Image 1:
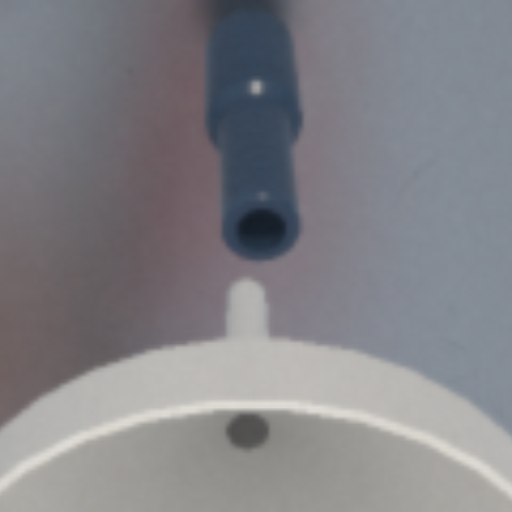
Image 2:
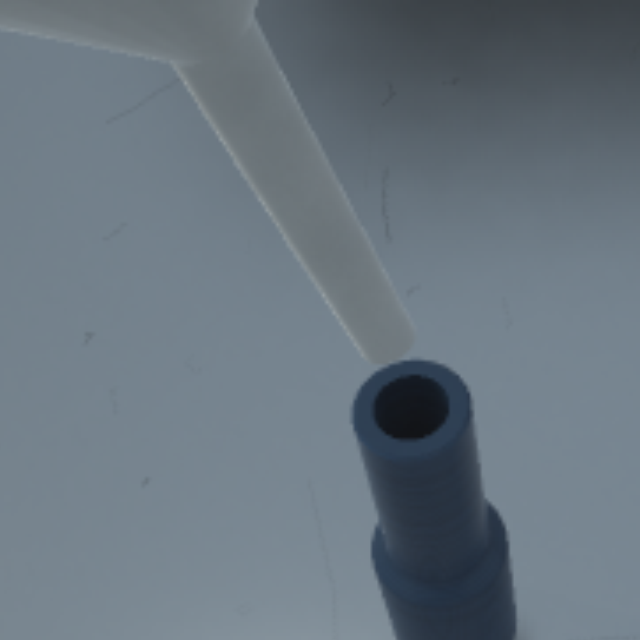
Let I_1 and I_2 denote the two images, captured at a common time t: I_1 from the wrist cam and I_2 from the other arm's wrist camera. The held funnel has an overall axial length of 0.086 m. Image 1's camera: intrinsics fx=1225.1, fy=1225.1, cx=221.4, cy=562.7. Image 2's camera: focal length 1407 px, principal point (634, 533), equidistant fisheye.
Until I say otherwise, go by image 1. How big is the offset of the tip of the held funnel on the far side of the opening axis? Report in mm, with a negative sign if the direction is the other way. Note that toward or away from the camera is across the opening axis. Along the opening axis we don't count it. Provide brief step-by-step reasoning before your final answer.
Image 1: tip at (246, 297), opening at (261, 230)
Image 2: tip at (387, 339), opening at (411, 407)
Let g be the gap along the axis, d the offset away from image 1's camera, and s the offset to the right in image 1
s ≈ -2.7 mm
In image 1 it looks 9.2 mm out along the axis: 0.58 g + 0.81 d + 0.01 s = 9.2
In image 2 it looks 6.4 mm out along the axis: 0.55 g - 0.34 d + 0.76 s = 6.4
Solving: g = 15.5 mm, d = 0.3 mm
Answer: 0.3
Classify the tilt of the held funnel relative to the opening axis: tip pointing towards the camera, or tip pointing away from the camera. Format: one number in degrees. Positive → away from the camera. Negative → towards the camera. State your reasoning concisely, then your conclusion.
If it were straight, the held funnel would be seen about 39° from end-on
It's seen about 25° from end-on
Its rear end leans 39 - 25 = 14° towards the camera, so its tip points away from the camera
Answer: 14
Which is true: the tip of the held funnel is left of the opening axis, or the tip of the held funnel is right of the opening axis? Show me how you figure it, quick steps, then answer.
Tip at (246, 297), opening at (261, 230)
Gap along the axis ≈ 15.6 mm
Pushed straight in, it lands at (243, 232)
Its miss has a component of 17.6 px left
Scale that way ≈ 6.49 px/mm
Offset = 17.6 / 6.49 = 2.7 mm
Answer: Left
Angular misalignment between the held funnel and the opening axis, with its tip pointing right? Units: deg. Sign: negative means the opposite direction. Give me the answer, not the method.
1
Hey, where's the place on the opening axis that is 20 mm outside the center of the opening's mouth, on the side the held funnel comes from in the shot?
(266, 314)
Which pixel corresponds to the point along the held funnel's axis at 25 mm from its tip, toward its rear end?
(247, 379)
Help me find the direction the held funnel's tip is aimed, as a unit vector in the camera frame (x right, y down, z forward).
[0.01, -0.60, 0.80]
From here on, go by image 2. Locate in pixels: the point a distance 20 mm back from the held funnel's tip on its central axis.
(302, 194)
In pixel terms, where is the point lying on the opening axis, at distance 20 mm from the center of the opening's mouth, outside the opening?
(387, 286)
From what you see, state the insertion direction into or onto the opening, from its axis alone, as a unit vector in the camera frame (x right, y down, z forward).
[-0.03, 0.46, 0.89]
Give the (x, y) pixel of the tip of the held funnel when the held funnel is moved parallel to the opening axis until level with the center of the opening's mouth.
(406, 430)
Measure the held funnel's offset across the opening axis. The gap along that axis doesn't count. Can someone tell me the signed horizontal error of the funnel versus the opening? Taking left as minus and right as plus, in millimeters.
-0.9 mm
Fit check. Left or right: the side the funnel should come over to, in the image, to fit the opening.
Right
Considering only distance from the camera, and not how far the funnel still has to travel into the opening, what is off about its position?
It is too close to the camera
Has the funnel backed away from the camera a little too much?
No
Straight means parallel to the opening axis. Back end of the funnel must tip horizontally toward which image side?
Right
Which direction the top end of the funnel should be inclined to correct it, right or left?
It should be inclined to the right.
